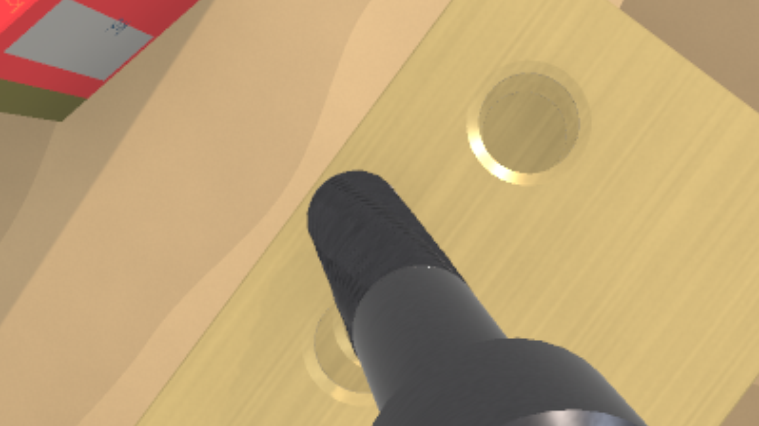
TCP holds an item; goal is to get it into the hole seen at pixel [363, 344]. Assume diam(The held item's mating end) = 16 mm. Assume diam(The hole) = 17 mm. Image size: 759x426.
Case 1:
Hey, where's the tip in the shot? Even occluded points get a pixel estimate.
[354, 215]

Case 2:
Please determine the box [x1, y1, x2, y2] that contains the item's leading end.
[309, 172, 397, 257]

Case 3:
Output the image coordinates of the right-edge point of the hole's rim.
[413, 344]

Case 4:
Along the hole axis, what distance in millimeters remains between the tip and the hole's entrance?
Can't tell exactly from nearly end-on: roughly 0 to 8 mm. A look from the side would help.

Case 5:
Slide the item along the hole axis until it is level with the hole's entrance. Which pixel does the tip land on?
[358, 215]

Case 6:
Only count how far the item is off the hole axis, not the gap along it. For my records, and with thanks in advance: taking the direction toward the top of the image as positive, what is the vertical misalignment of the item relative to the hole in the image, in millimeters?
+21.8 mm

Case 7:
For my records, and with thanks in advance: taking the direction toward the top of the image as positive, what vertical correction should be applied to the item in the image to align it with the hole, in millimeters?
-21.8 mm

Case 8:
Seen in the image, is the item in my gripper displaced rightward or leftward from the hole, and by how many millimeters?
Leftward, 0.8 mm

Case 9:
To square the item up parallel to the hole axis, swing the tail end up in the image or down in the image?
Up

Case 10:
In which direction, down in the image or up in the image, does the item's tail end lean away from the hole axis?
Down

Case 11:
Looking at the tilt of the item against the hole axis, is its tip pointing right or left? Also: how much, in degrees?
16° left

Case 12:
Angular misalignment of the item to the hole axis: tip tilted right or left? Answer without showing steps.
Left
